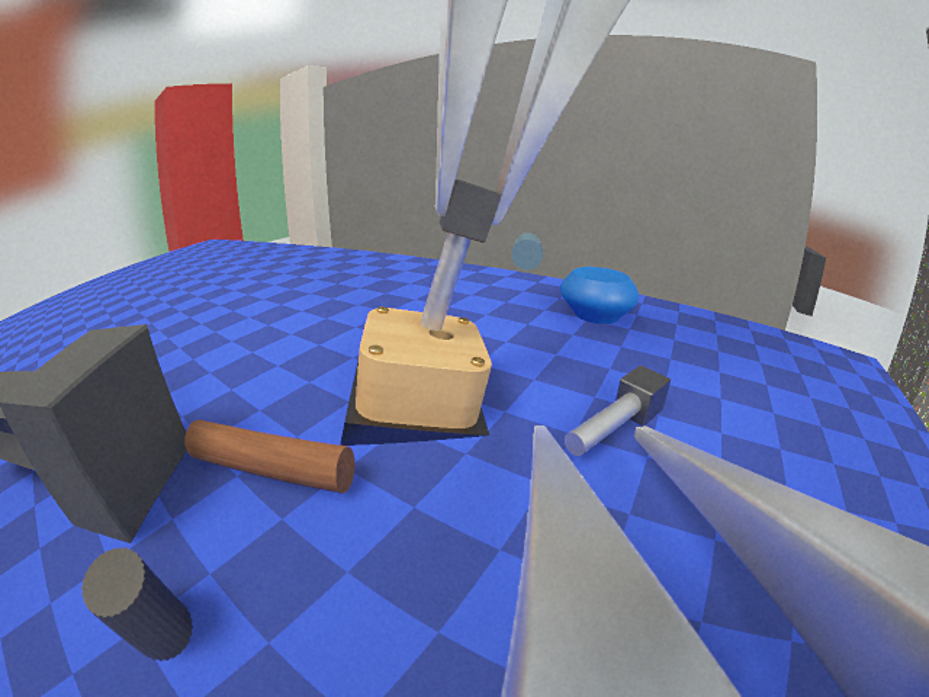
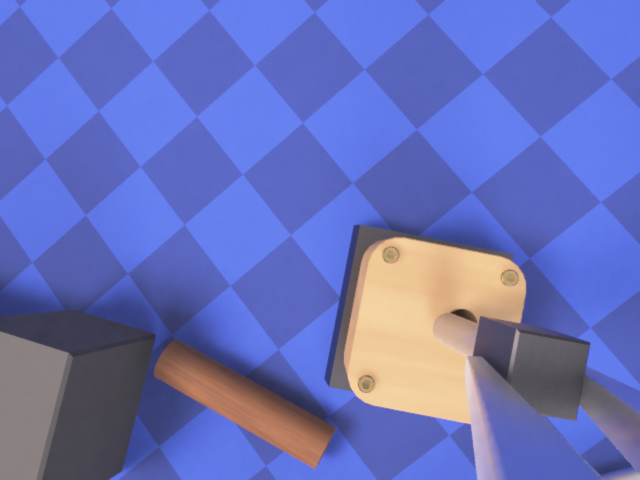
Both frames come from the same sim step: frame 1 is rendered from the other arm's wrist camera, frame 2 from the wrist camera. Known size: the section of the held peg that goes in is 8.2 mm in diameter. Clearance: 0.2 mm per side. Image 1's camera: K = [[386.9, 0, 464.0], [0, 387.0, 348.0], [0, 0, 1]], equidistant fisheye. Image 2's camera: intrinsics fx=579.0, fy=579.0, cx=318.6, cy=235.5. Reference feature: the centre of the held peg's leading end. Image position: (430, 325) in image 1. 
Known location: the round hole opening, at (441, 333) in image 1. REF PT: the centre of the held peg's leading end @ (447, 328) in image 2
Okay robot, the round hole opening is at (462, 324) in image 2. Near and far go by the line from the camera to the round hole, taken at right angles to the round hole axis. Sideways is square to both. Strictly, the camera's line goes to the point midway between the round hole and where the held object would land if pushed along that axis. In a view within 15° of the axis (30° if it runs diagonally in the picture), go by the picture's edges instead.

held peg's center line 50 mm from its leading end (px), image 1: (474, 190)
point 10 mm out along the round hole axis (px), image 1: (446, 308)
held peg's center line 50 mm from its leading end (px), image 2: (542, 373)
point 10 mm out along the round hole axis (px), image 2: (472, 329)
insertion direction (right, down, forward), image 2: [-0.01, 0.03, 1.00]
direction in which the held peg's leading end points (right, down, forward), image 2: [-0.13, -0.01, 0.99]
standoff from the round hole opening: 3 mm
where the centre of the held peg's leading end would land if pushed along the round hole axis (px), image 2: (444, 326)
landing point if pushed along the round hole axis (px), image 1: (429, 334)
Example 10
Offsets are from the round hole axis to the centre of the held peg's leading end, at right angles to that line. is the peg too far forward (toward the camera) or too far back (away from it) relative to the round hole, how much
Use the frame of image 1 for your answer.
too far forward, 2 mm
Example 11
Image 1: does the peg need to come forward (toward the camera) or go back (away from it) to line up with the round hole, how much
back, 2 mm
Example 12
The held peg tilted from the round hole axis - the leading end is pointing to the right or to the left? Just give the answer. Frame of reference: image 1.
left
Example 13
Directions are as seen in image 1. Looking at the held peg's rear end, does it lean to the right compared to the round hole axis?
yes
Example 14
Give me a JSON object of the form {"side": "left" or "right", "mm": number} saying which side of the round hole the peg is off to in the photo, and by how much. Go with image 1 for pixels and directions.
{"side": "left", "mm": 4}
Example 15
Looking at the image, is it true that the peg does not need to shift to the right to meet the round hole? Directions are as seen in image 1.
No
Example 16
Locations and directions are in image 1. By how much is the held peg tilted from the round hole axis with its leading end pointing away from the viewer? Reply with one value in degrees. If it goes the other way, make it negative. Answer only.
0
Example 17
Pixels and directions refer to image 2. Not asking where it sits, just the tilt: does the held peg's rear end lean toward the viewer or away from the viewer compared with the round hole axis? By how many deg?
away, 7 deg
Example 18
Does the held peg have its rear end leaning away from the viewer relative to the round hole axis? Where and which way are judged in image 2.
yes
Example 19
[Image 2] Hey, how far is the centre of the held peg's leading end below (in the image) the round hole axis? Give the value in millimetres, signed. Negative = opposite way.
3
